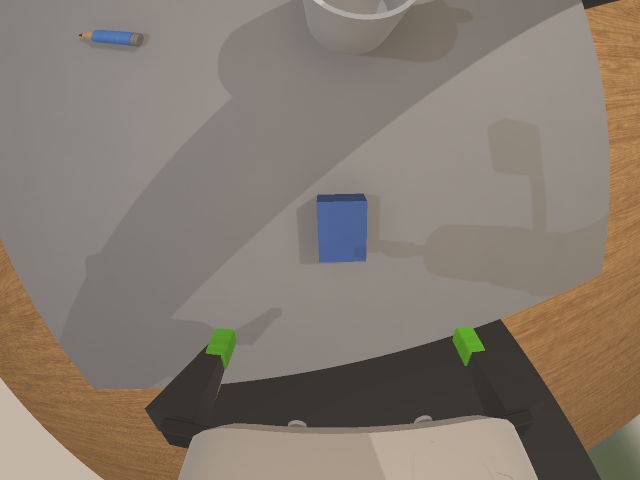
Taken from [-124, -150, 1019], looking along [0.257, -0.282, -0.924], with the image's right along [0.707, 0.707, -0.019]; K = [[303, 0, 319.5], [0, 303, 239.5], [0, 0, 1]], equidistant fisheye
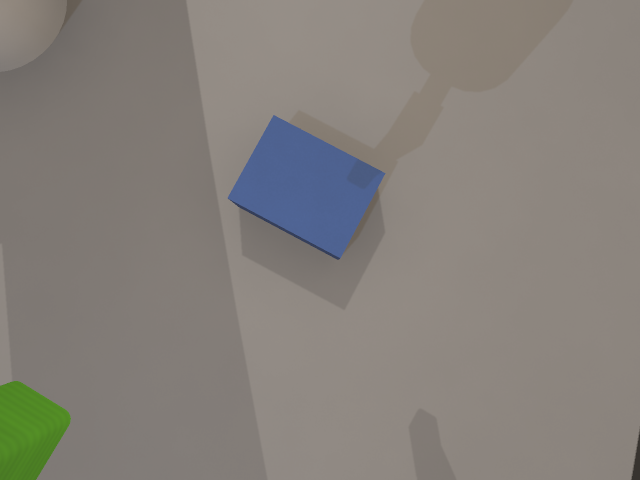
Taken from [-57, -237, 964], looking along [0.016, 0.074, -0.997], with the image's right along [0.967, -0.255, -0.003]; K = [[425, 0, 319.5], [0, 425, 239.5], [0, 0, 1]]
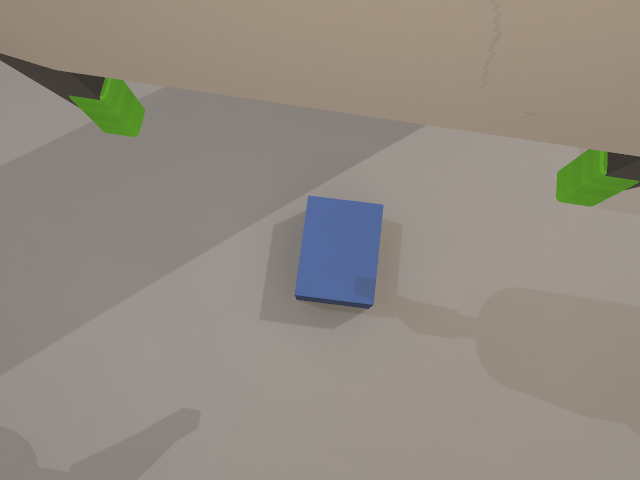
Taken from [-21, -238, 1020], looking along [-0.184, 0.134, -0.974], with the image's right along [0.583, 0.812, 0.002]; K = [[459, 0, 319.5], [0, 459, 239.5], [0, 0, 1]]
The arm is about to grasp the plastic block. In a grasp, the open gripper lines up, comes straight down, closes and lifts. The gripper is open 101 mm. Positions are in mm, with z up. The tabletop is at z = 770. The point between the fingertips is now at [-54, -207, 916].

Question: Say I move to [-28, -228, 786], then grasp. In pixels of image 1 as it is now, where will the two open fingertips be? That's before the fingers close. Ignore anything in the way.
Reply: [282, 269] and [397, 269]

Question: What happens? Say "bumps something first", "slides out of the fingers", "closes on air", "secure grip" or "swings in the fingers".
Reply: closes on air

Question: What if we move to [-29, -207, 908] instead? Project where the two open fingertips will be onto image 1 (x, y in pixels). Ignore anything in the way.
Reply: [278, 353] and [469, 347]

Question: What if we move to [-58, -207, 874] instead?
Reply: [248, 284] and [425, 284]

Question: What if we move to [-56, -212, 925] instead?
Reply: [220, 350] and [448, 350]

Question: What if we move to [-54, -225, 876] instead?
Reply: [234, 308] and [406, 309]

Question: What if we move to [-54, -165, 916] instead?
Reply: [297, 281] and [522, 277]

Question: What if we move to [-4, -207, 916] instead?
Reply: [314, 389] and [492, 375]

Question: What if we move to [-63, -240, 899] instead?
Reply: [197, 334] and [382, 340]

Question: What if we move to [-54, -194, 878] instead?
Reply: [267, 278] and [448, 277]
